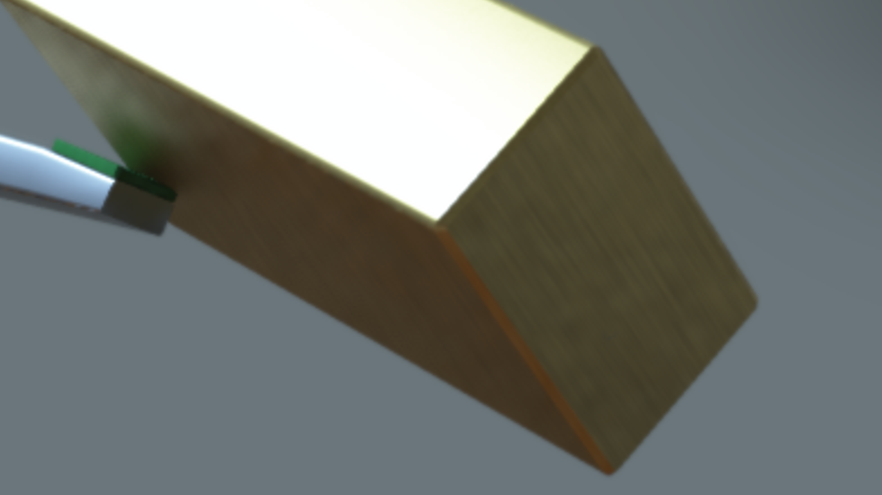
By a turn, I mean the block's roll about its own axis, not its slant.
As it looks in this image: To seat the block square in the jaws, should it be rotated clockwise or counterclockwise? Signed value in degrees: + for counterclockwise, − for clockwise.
+23

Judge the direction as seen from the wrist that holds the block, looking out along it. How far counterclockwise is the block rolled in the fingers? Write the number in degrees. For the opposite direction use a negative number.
+23
